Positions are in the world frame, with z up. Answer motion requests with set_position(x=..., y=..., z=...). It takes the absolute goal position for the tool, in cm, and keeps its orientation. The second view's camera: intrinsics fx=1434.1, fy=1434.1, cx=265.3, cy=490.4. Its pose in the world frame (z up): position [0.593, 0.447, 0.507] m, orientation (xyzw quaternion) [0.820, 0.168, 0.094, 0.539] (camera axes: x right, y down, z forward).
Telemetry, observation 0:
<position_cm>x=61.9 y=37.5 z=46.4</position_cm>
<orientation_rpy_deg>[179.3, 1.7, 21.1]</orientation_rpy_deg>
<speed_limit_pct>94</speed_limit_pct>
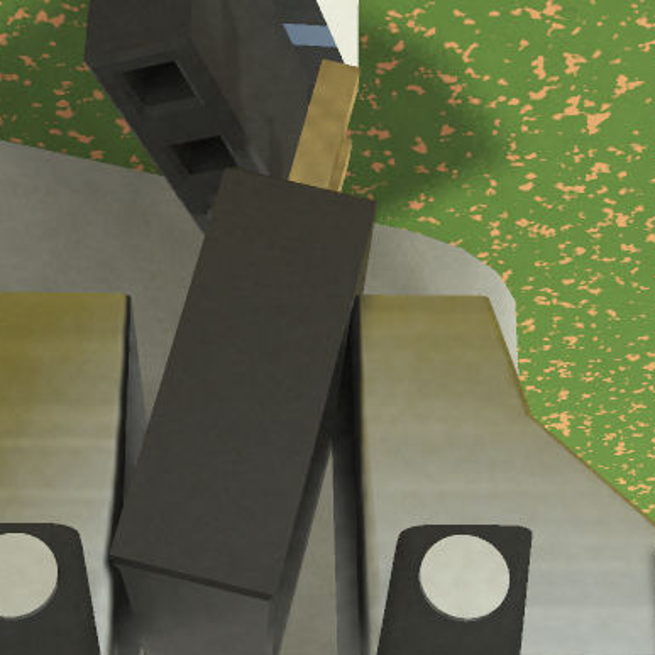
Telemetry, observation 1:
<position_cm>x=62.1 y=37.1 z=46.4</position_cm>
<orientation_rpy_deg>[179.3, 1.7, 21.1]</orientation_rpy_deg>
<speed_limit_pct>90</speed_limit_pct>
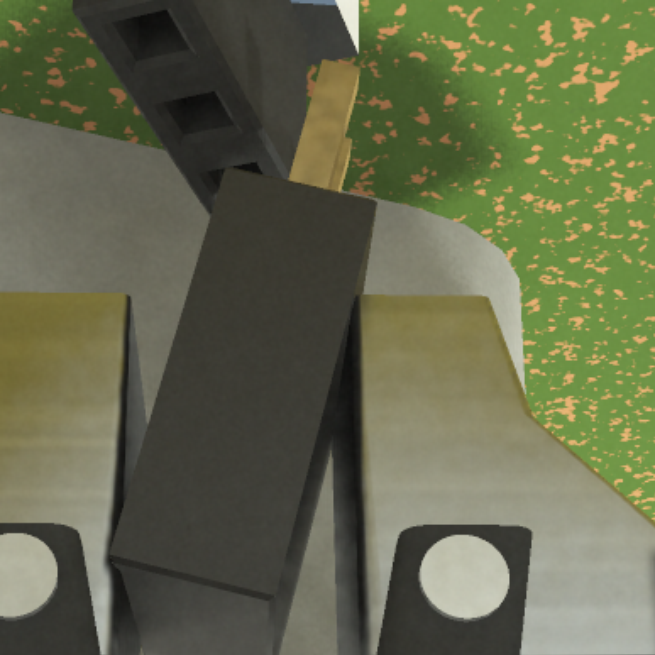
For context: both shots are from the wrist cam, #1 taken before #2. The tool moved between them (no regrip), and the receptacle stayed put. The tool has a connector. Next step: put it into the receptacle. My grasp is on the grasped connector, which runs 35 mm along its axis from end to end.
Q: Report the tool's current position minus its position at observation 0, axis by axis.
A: x=0.2 y=-0.4 z=0.0

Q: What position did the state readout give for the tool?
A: x=62.1 y=37.1 z=46.4

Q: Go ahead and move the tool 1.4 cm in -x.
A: set_position(x=60.7, y=37.1, z=46.4)
